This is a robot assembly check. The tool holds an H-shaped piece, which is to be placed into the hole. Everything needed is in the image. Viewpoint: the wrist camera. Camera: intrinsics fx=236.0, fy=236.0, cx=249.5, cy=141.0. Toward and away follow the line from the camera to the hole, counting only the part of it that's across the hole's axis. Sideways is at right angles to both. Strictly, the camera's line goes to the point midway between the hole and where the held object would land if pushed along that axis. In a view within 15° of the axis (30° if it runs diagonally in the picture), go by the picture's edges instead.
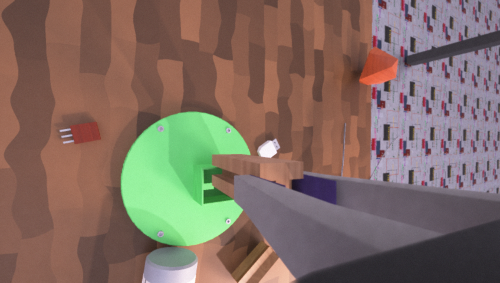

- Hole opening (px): (219, 185)
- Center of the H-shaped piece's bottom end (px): (226, 169)
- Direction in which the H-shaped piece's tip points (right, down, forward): [-0.41, 0.00, 0.91]
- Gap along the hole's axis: 3.9 mm
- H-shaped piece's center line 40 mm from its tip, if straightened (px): (246, 174)
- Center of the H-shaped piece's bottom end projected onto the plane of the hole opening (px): (225, 168)
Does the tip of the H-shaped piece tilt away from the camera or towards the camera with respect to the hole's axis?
Away
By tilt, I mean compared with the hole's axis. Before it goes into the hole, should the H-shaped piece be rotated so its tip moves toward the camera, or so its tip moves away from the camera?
It should be rotated so its tip moves toward the camera.
